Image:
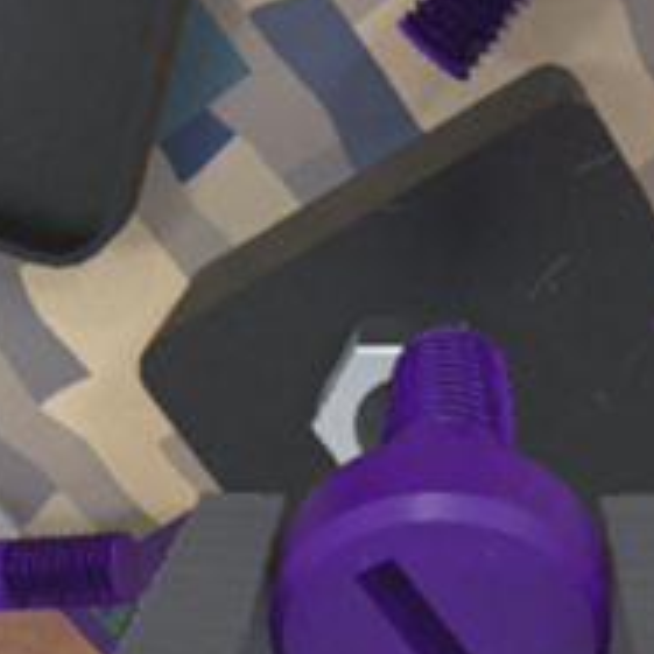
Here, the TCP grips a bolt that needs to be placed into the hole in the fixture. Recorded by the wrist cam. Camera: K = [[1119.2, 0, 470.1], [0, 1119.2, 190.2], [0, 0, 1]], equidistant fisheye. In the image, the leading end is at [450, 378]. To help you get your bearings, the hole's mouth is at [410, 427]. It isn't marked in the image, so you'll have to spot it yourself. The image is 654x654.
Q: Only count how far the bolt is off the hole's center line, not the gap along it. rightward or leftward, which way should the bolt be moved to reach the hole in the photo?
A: leftward

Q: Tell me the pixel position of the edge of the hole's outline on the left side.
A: [353, 423]

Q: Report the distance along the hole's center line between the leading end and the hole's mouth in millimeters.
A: 13.6 mm

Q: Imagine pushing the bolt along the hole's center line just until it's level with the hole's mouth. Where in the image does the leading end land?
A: [451, 339]

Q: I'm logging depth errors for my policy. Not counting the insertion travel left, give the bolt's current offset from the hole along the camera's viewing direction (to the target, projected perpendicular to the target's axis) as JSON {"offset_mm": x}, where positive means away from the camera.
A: {"offset_mm": -14.8}

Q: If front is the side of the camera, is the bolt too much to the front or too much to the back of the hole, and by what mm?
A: Too much to the front, 14.8 mm.

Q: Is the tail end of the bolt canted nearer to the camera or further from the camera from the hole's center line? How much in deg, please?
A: 0°

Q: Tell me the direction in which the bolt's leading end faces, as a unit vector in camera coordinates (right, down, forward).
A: [0.00, -0.26, 0.97]
